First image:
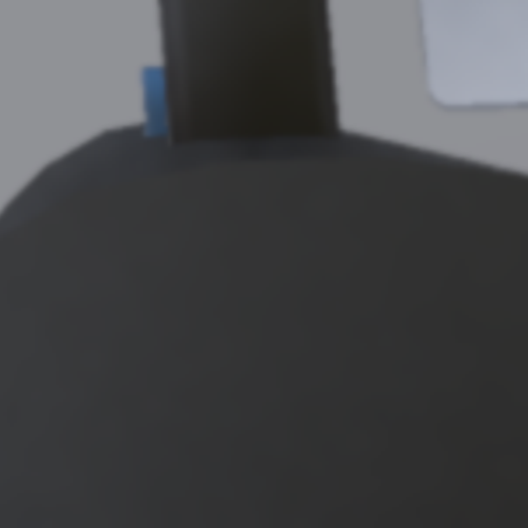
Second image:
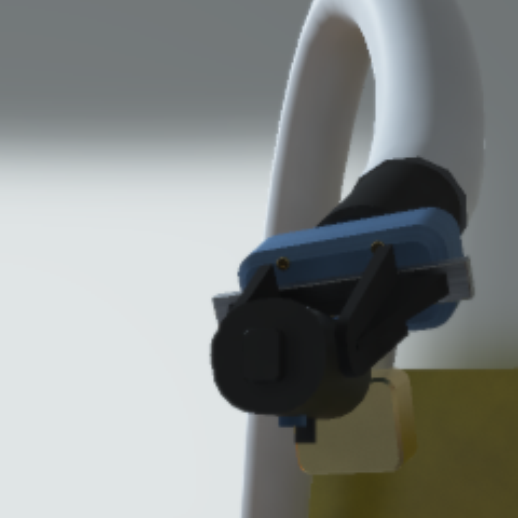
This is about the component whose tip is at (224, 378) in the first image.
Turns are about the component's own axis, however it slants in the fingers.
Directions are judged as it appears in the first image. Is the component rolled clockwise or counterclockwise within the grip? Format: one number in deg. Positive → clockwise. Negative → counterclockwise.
-2

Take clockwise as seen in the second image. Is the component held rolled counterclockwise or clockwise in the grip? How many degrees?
clockwise, 2°
